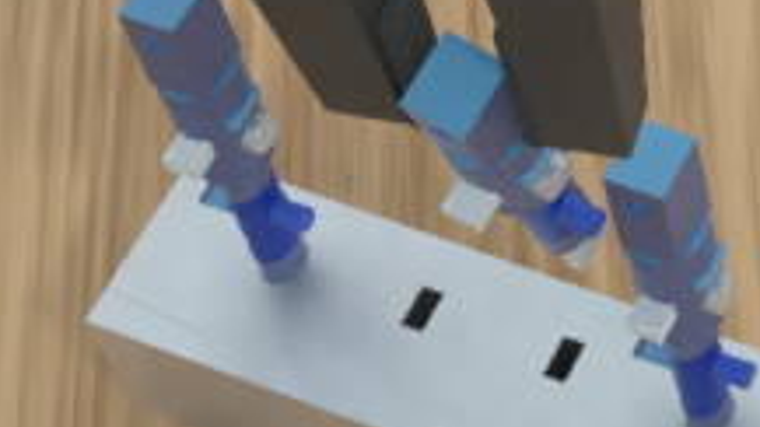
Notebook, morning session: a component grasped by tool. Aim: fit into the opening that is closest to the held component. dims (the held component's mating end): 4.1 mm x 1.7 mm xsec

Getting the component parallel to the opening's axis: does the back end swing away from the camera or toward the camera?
away
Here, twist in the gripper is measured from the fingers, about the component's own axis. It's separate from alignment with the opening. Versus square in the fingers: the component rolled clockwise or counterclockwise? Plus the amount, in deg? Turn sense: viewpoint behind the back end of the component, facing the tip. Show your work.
Across its tip, its midline runs from (575, 267) to (598, 230)
Square in the fingers, that would run from (582, 270) to (591, 228)
So it's rolled about 19° clockwise
=> clockwise, 19°
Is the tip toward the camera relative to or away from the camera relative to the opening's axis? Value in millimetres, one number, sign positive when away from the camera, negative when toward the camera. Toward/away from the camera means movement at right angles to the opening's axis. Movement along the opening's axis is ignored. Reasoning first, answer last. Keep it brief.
Tip at (586, 249), opening at (564, 359)
Gap along the axis ≈ 20.8 mm
Pushed straight in, it lands at (618, 359)
Its miss has a component of 15.3 px toward the camera
Scale that way ≈ 8.7 px/mm
Offset = 15.3 / 8.7 = 1.8 mm
=> -1.8
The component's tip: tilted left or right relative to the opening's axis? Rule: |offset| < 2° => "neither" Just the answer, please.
right
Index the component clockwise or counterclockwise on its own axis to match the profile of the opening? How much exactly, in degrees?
counterclockwise, 8°
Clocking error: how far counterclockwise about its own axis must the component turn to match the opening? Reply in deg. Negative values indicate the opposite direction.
8
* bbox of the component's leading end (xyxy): [567, 226, 606, 272]
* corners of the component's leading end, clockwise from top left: (590, 226), (606, 234), (583, 272), (567, 263)
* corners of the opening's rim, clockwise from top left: (564, 337), (584, 344), (563, 381), (544, 374)
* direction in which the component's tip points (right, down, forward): [0.06, 0.22, 0.97]
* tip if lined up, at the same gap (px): (529, 249)
